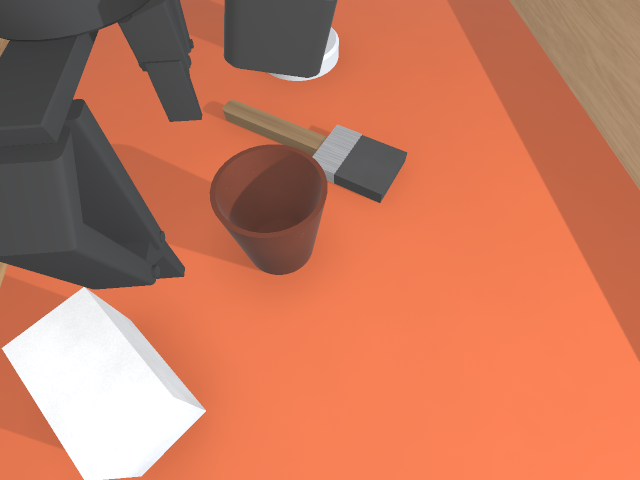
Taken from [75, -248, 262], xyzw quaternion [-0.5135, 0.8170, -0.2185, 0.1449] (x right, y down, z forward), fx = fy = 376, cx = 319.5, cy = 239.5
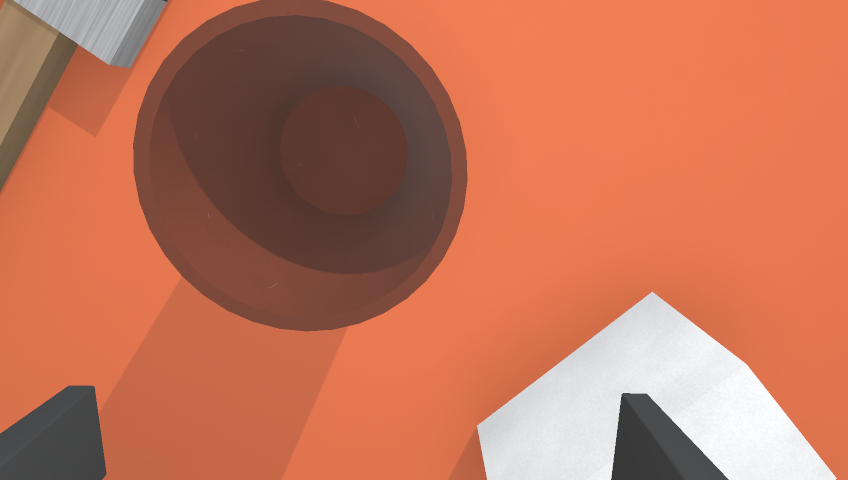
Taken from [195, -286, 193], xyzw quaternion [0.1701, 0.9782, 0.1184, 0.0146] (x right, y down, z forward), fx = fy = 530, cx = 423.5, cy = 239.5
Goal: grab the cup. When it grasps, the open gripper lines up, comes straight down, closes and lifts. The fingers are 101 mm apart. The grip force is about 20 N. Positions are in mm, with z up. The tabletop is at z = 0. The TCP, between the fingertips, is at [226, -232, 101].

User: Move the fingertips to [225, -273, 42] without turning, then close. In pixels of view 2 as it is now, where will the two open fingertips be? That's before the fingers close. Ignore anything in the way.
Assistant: [154, 187] and [508, 194]

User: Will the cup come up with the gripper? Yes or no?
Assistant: Yes

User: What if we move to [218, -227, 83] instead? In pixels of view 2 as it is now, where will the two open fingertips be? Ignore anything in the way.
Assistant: [190, 388] and [627, 394]

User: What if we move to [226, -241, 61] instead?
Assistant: [172, 314] and [553, 320]

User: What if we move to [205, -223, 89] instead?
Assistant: [241, 399] and [701, 406]

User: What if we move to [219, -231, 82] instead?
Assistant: [180, 374] and [619, 380]

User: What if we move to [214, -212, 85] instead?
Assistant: [232, 442] and [664, 447]

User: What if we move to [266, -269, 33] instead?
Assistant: [55, 240] and [383, 246]
